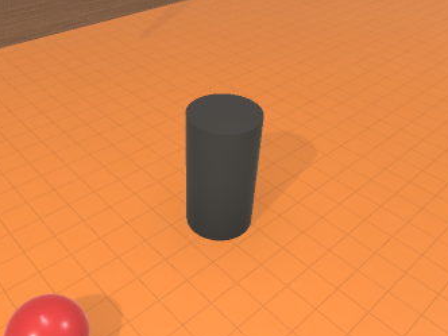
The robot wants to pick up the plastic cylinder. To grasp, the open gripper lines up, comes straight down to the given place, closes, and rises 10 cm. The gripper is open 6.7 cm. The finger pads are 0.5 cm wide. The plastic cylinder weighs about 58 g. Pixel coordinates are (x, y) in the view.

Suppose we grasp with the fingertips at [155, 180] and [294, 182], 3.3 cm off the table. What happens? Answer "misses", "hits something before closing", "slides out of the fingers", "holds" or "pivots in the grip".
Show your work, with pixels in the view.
Way in: clear.
The fingers overlap it by 3.2 cm from their tips.
Width at the pads: 3.4 cm
Once gripped, the pads press on it about 10° from head-on.
Weight: about 58 g
Center of mass: [221, 169], 1.0 cm horizontally from the middle of where it's gripped
The pads can hold that.
Answer: holds
